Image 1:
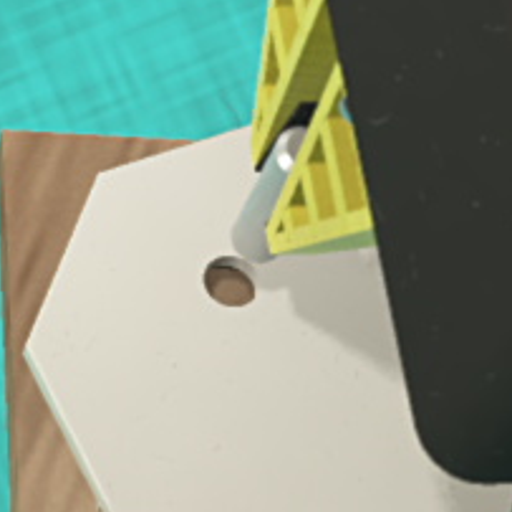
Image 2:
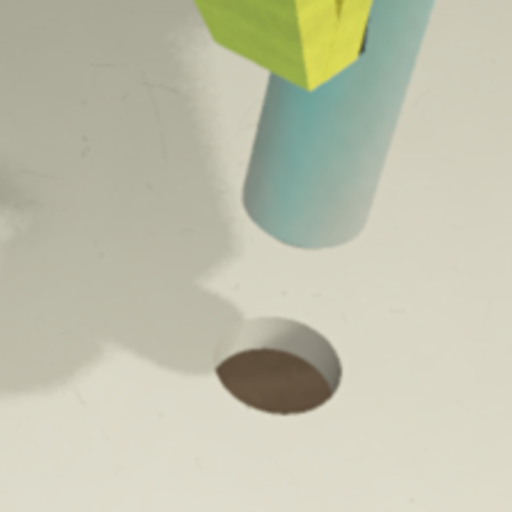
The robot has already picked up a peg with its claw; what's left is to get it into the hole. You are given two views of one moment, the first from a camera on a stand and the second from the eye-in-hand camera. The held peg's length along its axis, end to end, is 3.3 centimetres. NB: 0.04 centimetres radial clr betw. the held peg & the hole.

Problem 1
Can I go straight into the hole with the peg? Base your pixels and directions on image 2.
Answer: No. Tilt the peg's rear end 2° left and 3° to the near side, pivoting on its tip. Shift the peg 0.6 mm right. Then guide it straight in.
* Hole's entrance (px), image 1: (231, 281)
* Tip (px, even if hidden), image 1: (255, 241)
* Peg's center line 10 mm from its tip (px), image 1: (269, 215)
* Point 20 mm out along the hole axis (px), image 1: (258, 223)
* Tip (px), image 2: (301, 217)
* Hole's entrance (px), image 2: (277, 364)
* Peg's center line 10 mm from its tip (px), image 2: (334, 96)
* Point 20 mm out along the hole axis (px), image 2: (325, 155)
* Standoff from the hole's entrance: 13.9 mm
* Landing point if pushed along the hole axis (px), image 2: (269, 357)
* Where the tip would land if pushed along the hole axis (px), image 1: (236, 281)

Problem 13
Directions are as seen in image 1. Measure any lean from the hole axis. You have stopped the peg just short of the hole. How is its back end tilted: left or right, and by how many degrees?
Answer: Right, 2°

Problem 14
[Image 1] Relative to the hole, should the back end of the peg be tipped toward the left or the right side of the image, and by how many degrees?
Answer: Toward the left side, 2 degrees

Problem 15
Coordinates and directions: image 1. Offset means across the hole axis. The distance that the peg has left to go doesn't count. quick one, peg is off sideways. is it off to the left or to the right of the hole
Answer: to the right
